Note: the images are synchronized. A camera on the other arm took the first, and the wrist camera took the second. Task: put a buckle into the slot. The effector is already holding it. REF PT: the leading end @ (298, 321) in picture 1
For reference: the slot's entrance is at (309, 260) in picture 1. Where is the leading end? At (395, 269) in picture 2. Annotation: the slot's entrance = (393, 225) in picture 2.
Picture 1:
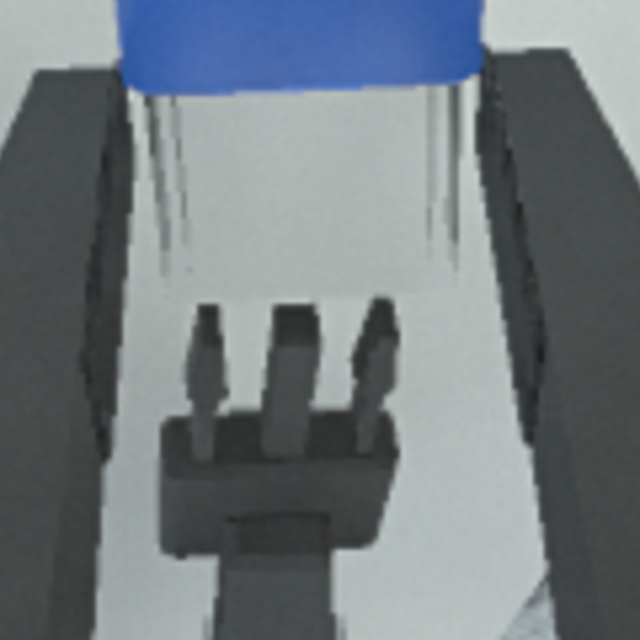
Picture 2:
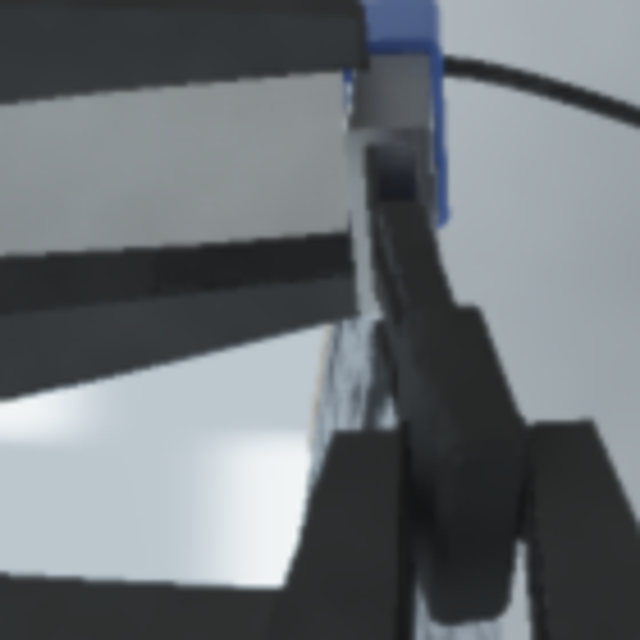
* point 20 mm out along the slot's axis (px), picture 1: (315, 416)
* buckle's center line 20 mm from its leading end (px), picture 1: (281, 435)
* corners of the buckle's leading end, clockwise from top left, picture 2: (377, 202), (421, 199), (413, 330), (372, 333)
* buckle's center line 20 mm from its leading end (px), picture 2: (433, 391)
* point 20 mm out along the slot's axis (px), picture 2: (390, 323)
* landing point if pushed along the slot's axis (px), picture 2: (397, 234)
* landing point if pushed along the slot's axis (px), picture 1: (295, 258)
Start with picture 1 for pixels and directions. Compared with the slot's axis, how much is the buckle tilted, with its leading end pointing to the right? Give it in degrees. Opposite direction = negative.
6
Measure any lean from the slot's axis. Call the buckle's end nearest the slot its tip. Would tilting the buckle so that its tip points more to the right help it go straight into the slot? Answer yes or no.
no
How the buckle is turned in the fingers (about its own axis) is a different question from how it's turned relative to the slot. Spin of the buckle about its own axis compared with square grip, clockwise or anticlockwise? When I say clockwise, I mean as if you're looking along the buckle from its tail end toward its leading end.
clockwise
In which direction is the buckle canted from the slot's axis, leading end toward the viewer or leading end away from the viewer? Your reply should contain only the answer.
toward
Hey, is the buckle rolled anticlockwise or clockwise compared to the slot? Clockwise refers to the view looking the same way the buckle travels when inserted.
clockwise
